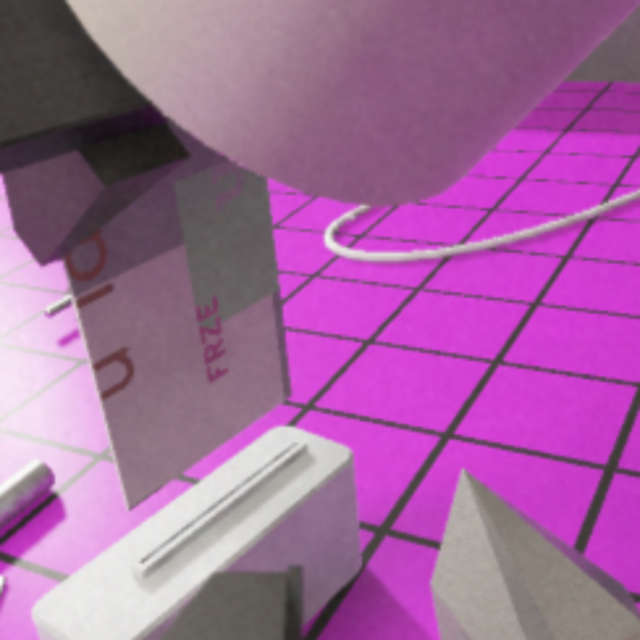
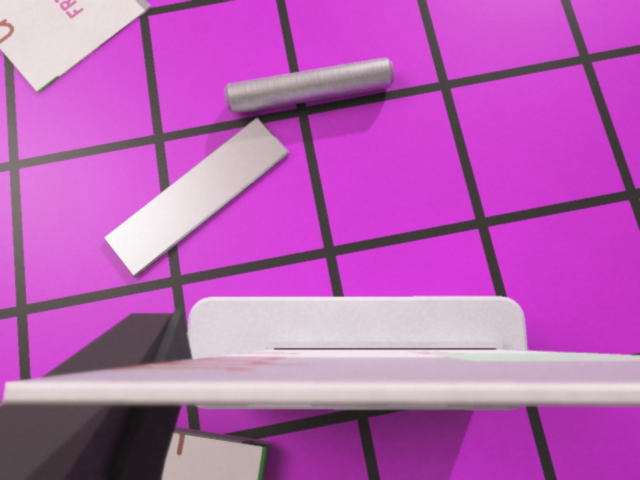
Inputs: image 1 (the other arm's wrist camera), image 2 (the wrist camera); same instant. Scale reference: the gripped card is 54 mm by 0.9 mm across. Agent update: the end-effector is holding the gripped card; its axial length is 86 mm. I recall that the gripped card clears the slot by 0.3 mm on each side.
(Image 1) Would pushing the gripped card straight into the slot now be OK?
Yes. It's lined up and straight, so guide it straight in.
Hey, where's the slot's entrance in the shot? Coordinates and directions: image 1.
x=225, y=497
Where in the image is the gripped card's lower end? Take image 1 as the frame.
x=216, y=448
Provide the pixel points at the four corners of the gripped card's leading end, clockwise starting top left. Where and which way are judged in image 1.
x=131, y=507, x=286, y=397, x=289, y=398, x=134, y=508
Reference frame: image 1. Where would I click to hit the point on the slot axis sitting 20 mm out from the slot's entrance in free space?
x=212, y=427
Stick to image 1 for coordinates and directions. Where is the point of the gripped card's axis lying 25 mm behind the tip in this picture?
x=199, y=352
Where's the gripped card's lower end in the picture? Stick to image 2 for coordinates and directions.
x=391, y=352
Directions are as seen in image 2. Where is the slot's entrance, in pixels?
x=384, y=351
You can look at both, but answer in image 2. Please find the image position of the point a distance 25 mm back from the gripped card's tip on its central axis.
x=409, y=355
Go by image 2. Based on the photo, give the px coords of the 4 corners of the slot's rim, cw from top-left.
x=277, y=347, x=493, y=347, x=493, y=354, x=277, y=354
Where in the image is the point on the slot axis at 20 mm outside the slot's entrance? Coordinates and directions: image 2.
x=394, y=352
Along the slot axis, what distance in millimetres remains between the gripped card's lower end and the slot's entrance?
14.1 mm
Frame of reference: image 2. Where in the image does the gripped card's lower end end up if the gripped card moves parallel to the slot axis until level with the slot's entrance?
x=384, y=351
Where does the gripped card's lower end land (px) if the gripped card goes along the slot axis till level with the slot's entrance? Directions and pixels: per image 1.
x=225, y=497
